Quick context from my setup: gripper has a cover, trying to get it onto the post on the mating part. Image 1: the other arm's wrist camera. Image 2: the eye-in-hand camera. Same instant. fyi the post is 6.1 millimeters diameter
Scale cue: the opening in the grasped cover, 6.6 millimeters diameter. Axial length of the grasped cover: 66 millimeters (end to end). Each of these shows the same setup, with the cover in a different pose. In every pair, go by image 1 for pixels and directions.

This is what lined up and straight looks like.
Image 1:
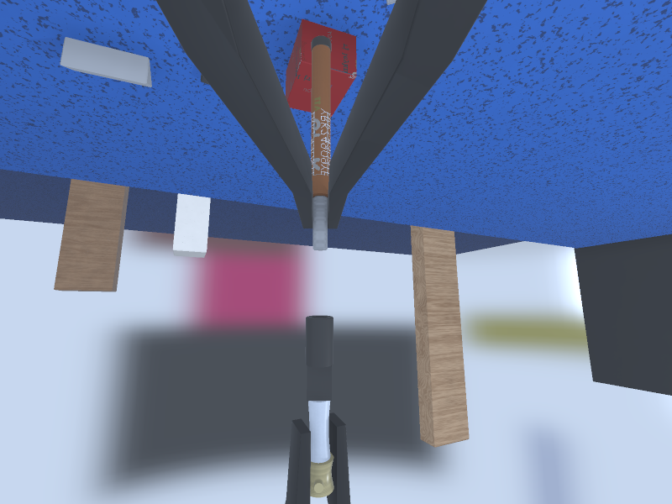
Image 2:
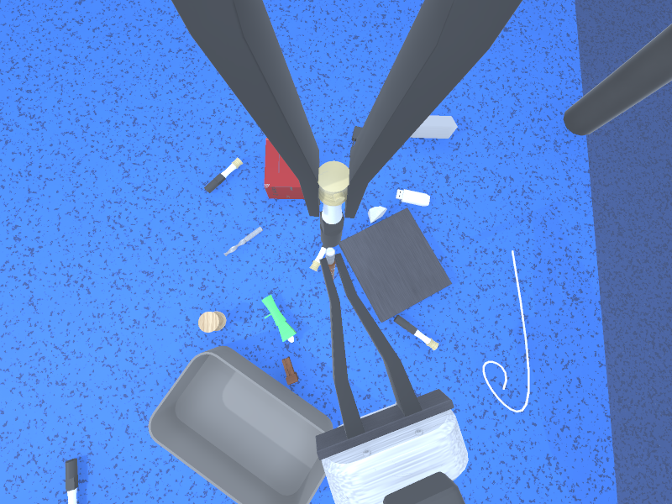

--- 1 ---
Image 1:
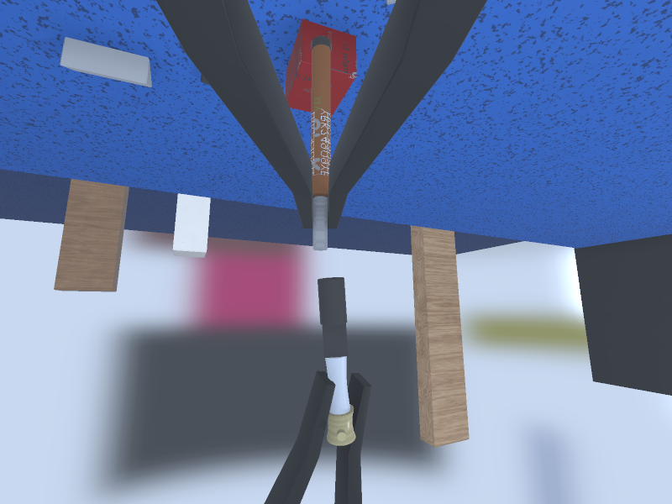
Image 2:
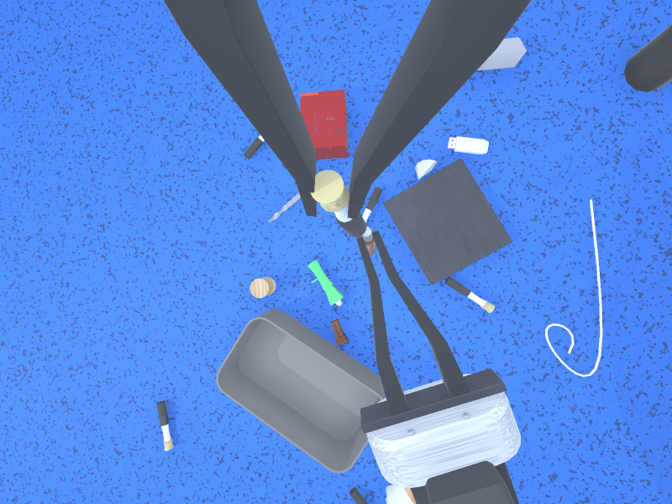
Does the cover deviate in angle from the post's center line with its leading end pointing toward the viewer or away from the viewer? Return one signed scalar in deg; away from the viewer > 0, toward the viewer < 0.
-2.9
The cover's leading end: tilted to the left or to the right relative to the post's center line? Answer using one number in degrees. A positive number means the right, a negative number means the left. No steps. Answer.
-3.9
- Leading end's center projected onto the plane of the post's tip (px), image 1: (330, 250)

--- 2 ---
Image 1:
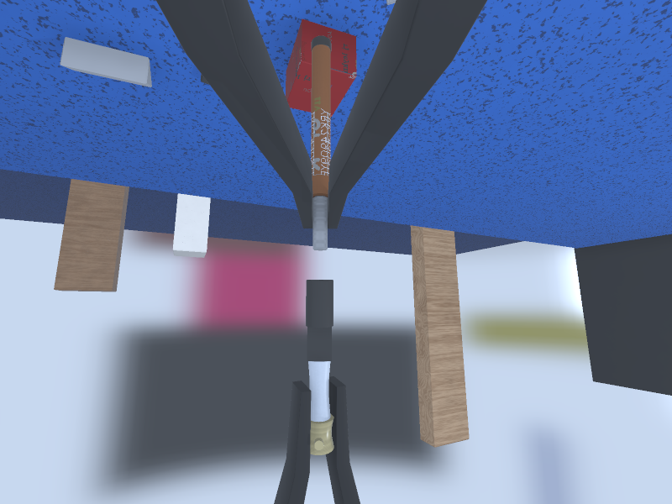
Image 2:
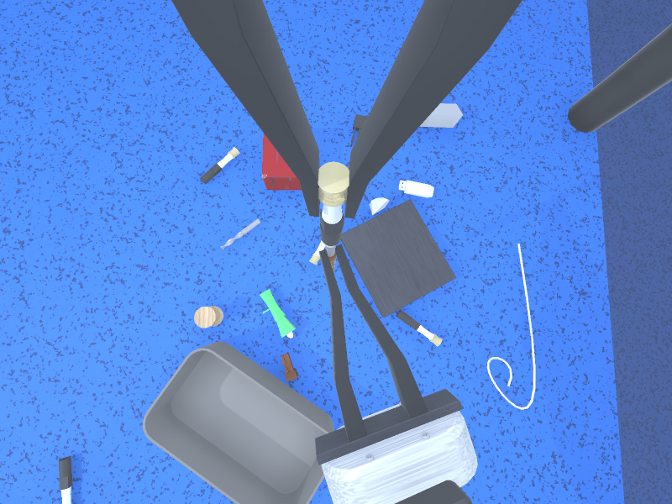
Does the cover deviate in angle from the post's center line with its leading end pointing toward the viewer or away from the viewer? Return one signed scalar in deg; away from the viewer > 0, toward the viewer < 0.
-0.1
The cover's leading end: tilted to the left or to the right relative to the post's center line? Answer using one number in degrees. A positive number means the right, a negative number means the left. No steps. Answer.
0.0
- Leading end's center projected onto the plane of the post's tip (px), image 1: (320, 250)
